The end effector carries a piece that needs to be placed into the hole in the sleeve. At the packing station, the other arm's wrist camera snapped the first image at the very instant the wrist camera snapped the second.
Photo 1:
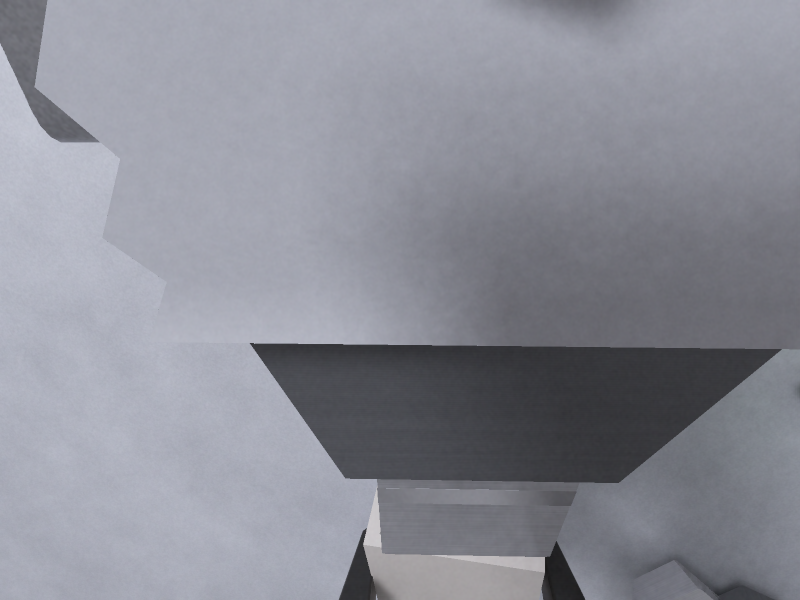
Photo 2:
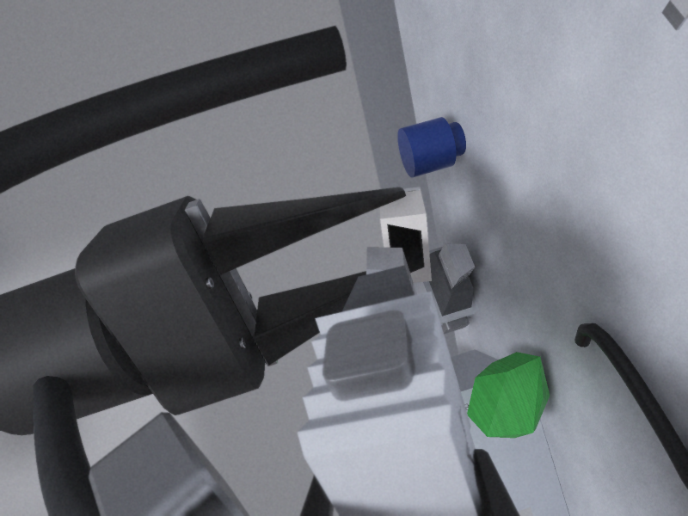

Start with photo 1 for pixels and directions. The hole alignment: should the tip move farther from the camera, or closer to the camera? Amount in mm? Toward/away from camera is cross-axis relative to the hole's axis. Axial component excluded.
7 mm farther
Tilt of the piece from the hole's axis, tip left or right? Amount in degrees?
4.1 deg left
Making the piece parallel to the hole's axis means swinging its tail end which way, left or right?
Left
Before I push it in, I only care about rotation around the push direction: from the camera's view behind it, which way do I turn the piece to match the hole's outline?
Clockwise
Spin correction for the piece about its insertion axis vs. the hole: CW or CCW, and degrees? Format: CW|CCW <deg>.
CW 9.4
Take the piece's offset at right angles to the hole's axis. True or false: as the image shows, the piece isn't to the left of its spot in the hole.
True
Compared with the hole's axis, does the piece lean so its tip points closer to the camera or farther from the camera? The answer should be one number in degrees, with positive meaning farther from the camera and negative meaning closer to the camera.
+0.6
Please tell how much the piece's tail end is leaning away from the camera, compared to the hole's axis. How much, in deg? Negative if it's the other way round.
-0.6
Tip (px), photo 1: (462, 517)
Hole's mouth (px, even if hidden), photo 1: (457, 508)
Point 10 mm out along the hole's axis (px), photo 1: (456, 480)
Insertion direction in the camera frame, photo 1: [0.08, 0.75, 0.66]
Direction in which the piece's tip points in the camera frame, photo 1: [0.01, 0.74, 0.67]
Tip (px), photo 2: (391, 267)
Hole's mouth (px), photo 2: (406, 251)
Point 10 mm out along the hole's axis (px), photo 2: (408, 262)
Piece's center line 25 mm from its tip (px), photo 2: (394, 305)
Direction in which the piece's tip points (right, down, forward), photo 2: [0.05, -0.54, 0.84]
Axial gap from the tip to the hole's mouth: 10 mm
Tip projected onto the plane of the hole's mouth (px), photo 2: (391, 256)
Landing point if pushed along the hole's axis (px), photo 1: (462, 545)
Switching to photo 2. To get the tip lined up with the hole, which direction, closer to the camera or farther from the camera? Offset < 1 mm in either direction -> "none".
Closer
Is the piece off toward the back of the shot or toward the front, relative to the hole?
Toward the back
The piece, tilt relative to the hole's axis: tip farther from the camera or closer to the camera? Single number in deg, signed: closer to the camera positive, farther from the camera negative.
+4.1
